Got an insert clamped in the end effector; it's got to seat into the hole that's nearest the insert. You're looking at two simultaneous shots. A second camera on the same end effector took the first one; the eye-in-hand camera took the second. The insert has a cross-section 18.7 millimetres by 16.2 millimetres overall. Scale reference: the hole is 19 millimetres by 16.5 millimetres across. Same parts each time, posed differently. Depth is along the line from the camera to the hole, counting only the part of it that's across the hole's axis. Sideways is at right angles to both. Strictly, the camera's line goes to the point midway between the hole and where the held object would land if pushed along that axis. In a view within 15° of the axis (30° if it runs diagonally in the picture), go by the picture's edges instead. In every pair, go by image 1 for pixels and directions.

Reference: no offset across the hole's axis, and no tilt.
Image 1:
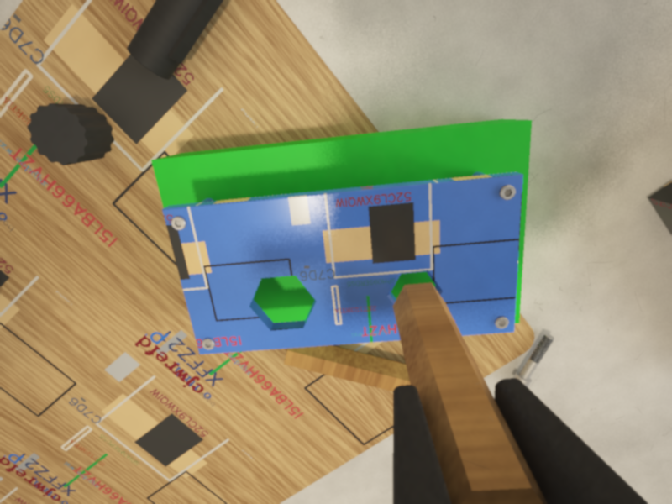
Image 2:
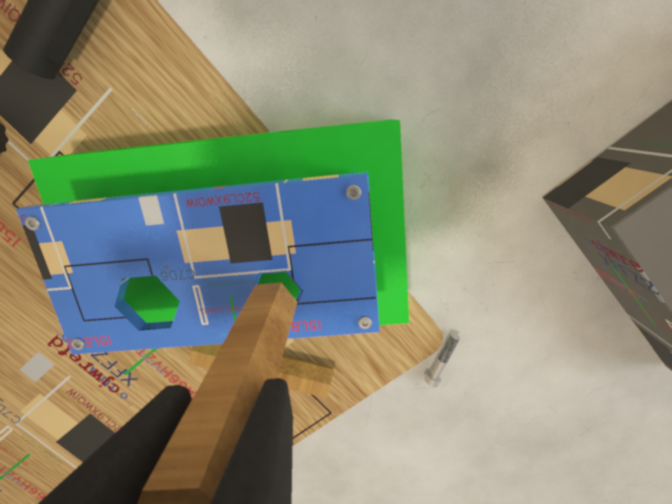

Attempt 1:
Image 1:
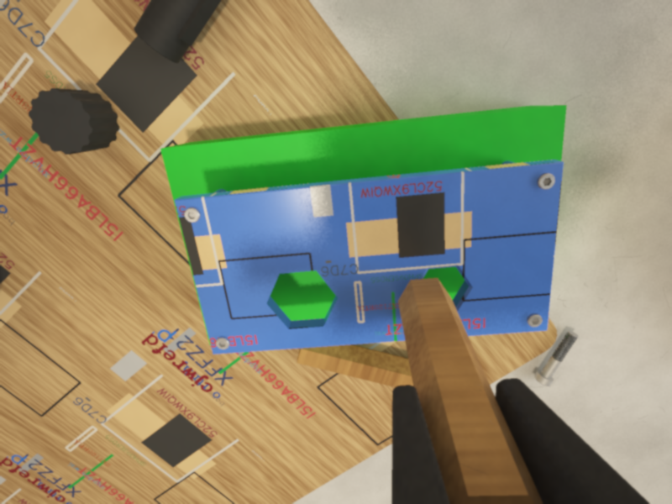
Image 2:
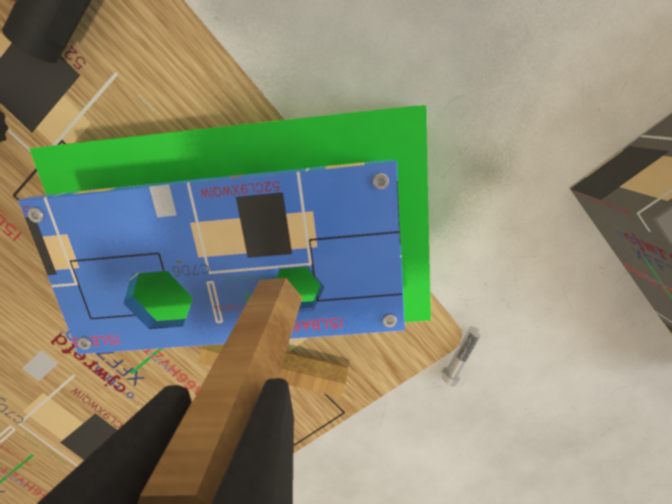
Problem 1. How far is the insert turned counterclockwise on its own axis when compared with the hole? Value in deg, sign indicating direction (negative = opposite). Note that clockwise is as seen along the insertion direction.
0.0
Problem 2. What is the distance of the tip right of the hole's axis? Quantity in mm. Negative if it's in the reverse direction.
-7.4
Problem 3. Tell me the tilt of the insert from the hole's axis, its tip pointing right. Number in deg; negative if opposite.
2.3
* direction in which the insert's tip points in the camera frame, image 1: [0.06, -0.37, 0.93]

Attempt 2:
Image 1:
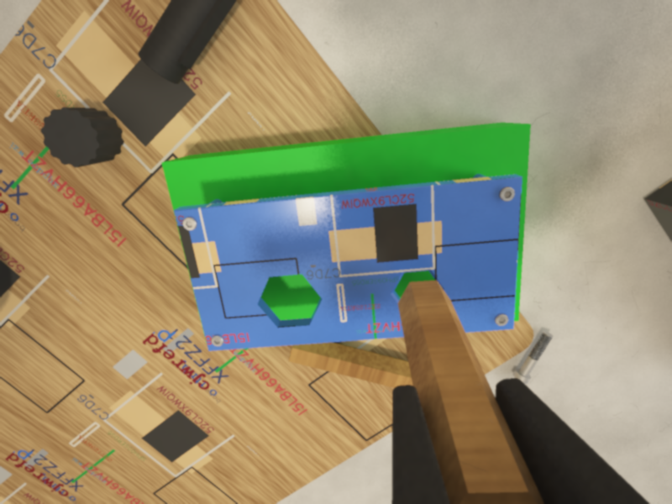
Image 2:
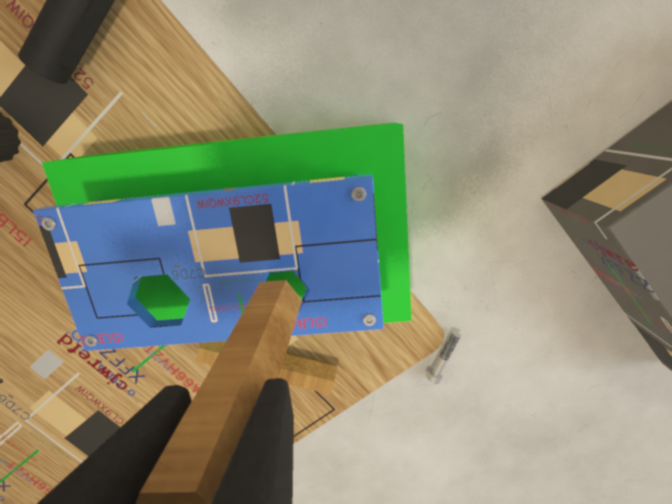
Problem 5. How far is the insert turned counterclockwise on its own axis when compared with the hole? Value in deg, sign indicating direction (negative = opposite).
0.0
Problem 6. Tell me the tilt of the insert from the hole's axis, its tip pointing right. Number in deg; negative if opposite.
2.0
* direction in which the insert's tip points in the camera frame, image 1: [0.06, -0.35, 0.93]
